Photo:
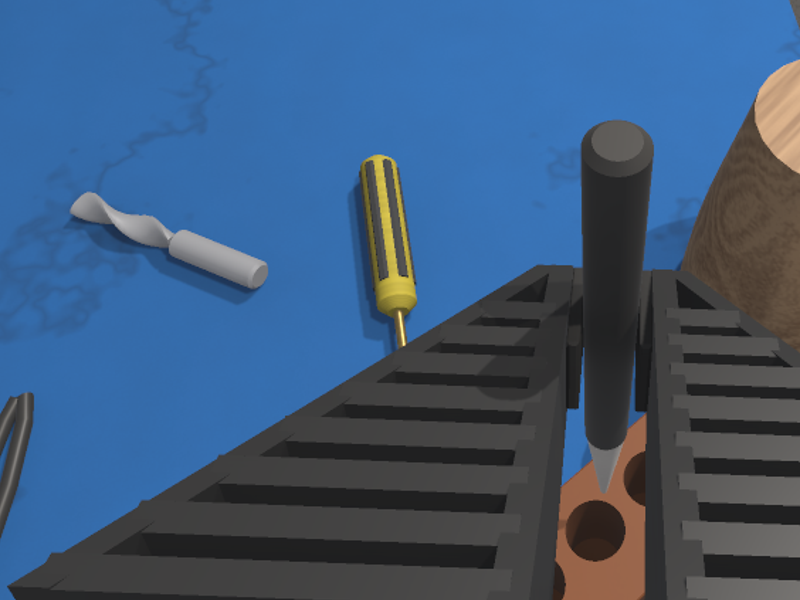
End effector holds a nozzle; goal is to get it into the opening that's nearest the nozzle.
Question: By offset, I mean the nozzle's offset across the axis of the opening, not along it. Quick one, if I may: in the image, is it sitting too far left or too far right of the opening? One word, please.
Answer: right

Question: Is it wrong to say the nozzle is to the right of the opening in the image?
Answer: No

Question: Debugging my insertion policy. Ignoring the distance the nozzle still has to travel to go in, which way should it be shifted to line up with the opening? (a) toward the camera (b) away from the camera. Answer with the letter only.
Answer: a

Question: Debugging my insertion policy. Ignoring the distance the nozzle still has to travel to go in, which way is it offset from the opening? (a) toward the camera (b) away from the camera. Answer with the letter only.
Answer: b
